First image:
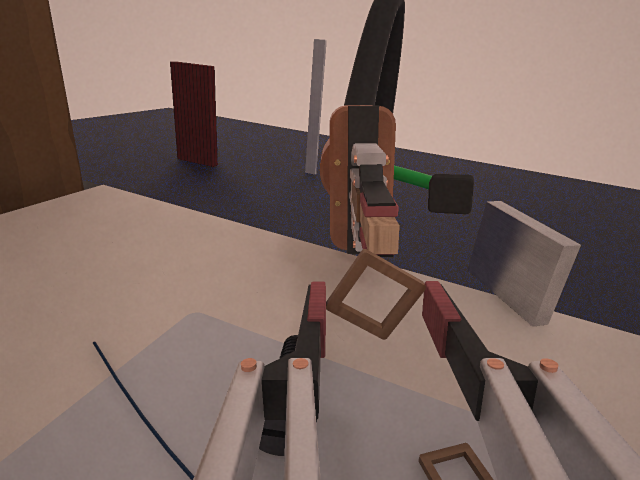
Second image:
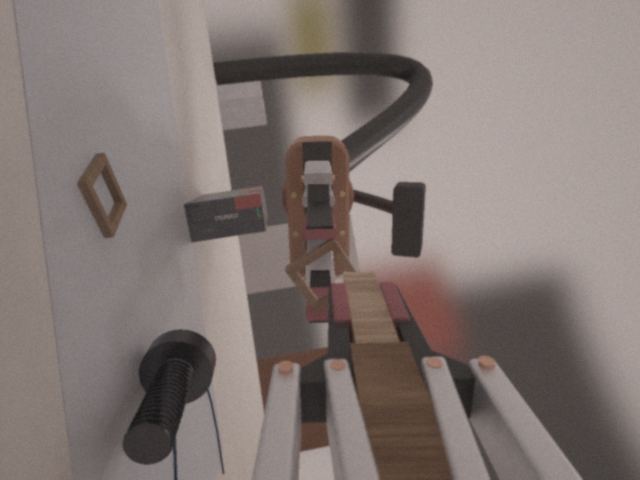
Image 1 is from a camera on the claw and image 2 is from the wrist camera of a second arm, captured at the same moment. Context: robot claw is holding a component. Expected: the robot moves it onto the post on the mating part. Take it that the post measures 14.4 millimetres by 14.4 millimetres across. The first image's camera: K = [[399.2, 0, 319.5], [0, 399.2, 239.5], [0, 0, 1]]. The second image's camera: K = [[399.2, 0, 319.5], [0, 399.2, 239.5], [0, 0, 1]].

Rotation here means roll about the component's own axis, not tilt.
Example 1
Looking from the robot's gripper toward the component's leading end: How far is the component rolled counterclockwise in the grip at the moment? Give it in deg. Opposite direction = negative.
-32

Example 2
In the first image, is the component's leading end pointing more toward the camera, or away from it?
away

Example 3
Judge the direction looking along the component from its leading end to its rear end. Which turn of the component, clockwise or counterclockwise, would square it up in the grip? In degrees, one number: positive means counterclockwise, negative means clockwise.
-32

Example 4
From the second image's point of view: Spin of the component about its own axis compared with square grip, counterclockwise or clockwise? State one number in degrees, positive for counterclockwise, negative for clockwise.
32
